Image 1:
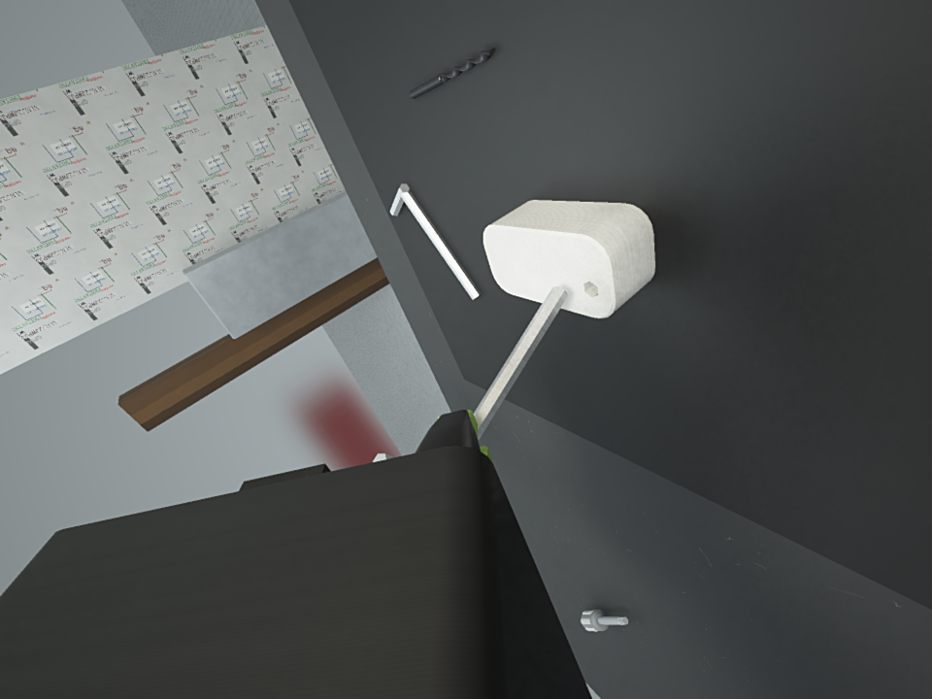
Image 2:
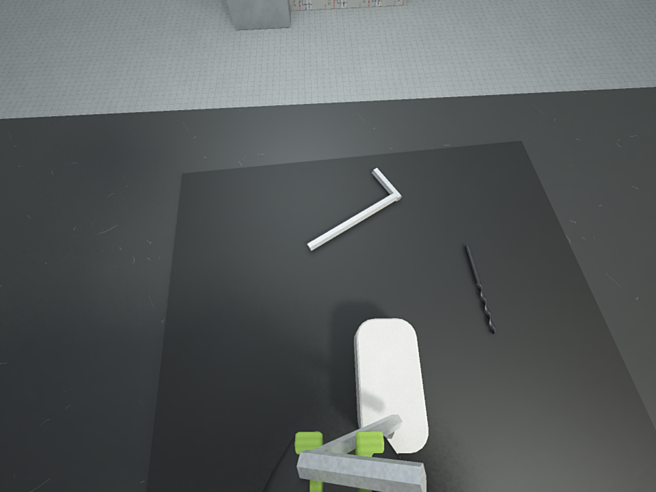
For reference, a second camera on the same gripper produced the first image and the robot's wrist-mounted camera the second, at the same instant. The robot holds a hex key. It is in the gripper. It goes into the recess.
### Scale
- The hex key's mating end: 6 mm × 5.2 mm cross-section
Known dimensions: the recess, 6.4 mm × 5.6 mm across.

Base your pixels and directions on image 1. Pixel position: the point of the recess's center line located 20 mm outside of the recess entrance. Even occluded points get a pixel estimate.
(551, 321)
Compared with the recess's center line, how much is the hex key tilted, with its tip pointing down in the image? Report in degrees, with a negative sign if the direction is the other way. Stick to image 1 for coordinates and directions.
-19
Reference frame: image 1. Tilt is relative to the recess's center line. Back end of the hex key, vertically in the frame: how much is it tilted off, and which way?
19°, down
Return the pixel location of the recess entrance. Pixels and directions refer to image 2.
(387, 432)
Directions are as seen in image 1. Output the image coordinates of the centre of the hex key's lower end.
(560, 290)
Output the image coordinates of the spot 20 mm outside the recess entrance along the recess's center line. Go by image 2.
(396, 442)
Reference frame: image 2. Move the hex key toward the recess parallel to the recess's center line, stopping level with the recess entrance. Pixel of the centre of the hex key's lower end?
(393, 418)
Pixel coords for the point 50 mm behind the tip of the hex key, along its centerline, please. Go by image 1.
(480, 419)
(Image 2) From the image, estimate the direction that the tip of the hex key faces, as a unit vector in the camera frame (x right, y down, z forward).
[0.46, 0.35, 0.82]
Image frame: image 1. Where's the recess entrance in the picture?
(590, 289)
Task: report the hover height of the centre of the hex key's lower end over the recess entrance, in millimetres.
7.8 mm
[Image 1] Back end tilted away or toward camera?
away
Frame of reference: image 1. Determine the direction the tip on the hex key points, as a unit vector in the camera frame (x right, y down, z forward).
[0.53, -0.84, 0.09]
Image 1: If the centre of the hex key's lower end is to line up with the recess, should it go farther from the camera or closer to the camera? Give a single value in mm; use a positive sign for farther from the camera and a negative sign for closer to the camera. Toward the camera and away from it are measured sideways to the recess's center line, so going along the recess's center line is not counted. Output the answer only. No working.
-2.4
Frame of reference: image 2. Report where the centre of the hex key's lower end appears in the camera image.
(396, 420)
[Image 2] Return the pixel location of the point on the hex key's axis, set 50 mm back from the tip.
(353, 443)
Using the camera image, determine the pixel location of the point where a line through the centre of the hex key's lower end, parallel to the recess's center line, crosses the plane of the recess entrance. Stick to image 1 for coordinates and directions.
(575, 278)
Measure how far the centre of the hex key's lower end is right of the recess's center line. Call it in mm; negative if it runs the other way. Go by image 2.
2.9
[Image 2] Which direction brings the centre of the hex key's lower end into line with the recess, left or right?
left
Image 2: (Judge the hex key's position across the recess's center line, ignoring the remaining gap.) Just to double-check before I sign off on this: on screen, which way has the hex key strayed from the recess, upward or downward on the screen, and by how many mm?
Upward, 5.7 mm
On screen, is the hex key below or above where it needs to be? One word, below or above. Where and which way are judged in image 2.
above
